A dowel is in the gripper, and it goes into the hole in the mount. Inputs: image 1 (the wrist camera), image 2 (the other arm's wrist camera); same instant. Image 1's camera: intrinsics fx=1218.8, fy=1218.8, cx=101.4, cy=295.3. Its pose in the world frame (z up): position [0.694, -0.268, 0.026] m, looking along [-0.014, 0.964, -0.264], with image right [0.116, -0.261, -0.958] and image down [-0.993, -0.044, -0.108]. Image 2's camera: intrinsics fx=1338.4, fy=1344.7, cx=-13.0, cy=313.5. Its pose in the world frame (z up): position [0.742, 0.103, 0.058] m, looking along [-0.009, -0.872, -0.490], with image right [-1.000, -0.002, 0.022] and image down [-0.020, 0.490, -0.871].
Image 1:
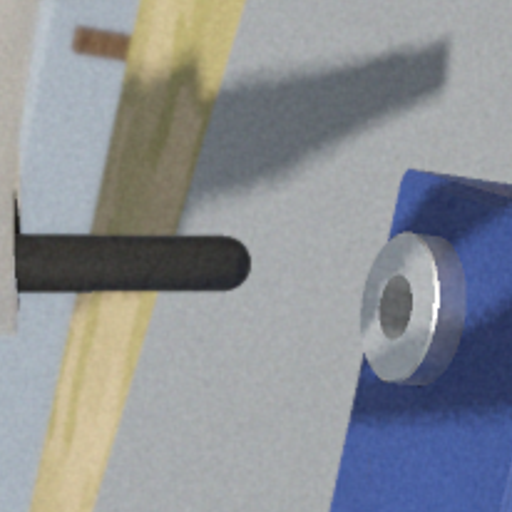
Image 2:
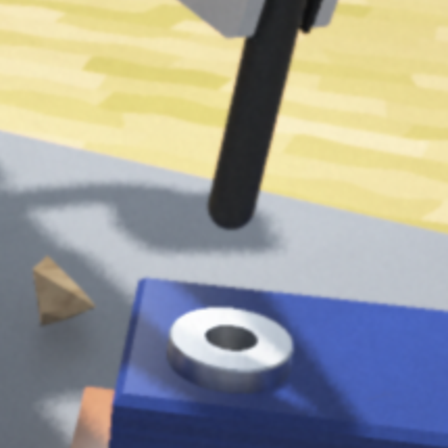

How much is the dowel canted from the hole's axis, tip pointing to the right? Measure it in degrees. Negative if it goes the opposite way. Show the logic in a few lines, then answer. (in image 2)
Tip at (226, 227)
30 mm back along its center line: (266, 57)
If it were straight, that would be at (246, 57)
The difference has a component of 19.3 px to the right
At about 6.33 px/mm, that's 19.3 / 6.33 = 3.0 mm
Its rear end leans asin(3.0 / 30) = 6° that way, so its tip points to the left
Final answer: -6

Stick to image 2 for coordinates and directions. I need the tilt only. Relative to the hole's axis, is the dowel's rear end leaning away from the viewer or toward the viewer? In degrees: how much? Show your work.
Tip at (226, 227)
30 mm back along its center line: (266, 57)
If it were straight, that would be at (246, 57)
The difference has a component of 3.8 px away from the viewer
At about 1.97 px/mm, that's 3.8 / 1.97 = 1.9 mm
Its rear end leans asin(1.9 / 30) = 4° that way, so its tip points toward the viewer
Final answer: away, 4 deg

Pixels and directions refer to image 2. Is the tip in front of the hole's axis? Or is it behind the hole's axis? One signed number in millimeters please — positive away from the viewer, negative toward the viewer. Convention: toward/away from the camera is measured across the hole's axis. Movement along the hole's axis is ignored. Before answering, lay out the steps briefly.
Image 2: tip at (226, 227), hole at (231, 337)
Image 1: tip at (248, 263), hole at (395, 307)
Let g be the gap along the axis, d the offset away from image 2's camera, and s the offset to the right in image 2
s ≈ -3.2 mm
In image 2 it looks 18.5 mm out along the axis: 0.87 g + 0.49 d = 18.5
In image 1 it looks 21.2 mm out along the axis: 0.88 g - 0.47 d + 0.1 s = 21.2
Solving: g = 22.9 mm, d = -2.9 mm
Final answer: -2.9

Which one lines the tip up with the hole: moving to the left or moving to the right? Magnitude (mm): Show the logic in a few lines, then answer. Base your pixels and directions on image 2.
Tip at (226, 227), hole at (231, 337)
Gap along the axis ≈ 23.0 mm
Pushed straight in, it lands at (212, 343)
Its miss has a component of 18.0 px to the left
Scale that way ≈ 5.63 px/mm
Offset = 18.0 / 5.63 = 3.2 mm
Final answer: right, 3.2 mm

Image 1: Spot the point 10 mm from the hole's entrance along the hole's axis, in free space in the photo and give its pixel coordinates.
(334, 300)

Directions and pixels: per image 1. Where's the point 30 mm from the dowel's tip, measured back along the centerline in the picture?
(47, 263)

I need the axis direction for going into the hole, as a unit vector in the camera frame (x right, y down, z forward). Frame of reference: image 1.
[0.96, 0.11, 0.26]

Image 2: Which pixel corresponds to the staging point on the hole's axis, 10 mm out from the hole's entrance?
(237, 288)

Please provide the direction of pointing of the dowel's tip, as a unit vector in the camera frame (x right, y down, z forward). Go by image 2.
[-0.13, 0.88, 0.45]

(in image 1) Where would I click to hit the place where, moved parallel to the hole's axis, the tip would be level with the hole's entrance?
(390, 281)

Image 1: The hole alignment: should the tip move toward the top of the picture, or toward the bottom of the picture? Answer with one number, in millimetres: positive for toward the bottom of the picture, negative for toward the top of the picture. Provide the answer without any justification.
3.7
